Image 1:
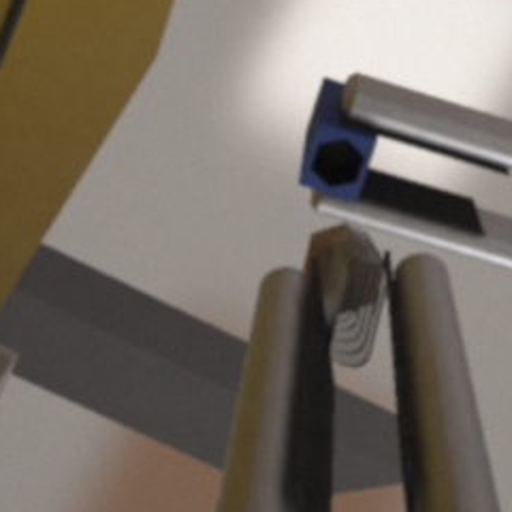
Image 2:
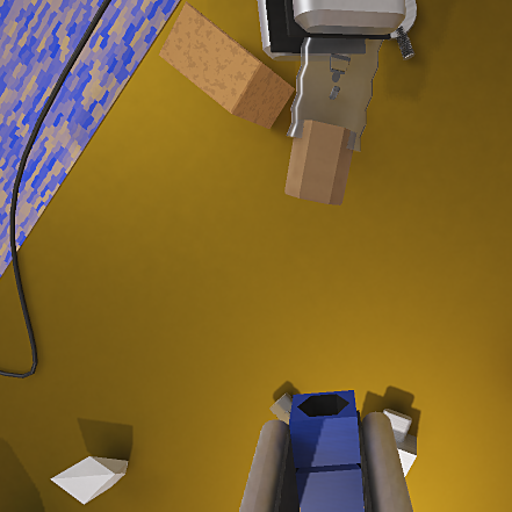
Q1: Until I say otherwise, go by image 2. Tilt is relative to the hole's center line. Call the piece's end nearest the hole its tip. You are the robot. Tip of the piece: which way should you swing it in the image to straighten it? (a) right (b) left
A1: a
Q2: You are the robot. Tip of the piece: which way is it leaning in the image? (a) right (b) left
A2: b
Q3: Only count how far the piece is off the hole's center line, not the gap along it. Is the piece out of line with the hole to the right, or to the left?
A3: right
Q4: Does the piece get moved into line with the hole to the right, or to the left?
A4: left
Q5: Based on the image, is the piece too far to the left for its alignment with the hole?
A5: No
